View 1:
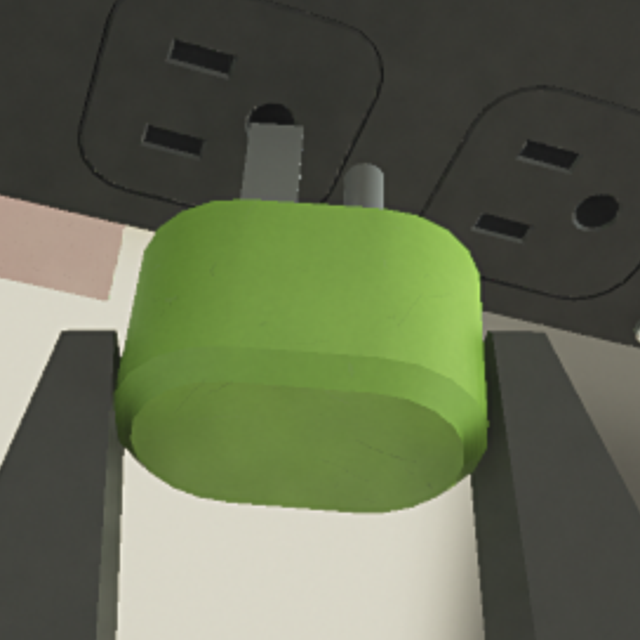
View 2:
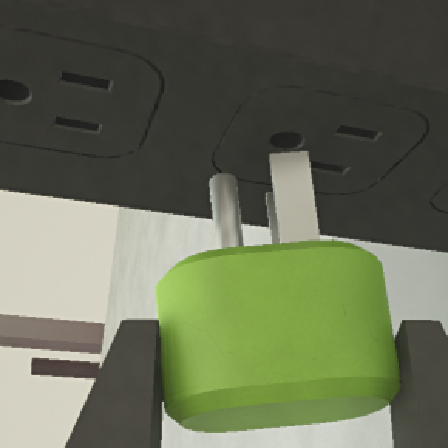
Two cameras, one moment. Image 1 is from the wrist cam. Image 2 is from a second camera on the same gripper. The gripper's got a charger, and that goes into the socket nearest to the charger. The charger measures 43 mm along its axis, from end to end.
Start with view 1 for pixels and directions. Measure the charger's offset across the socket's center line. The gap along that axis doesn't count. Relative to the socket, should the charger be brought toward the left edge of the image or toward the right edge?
It should be brought toward the left edge.
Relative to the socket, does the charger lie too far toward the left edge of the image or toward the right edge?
It lies too far toward the right edge.
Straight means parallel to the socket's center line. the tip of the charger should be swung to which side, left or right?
left
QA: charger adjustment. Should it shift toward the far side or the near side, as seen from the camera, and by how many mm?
Near side, 4 mm
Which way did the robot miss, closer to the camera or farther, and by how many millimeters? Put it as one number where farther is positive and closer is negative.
+4 mm
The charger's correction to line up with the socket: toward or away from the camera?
Toward
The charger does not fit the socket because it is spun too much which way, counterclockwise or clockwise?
counterclockwise
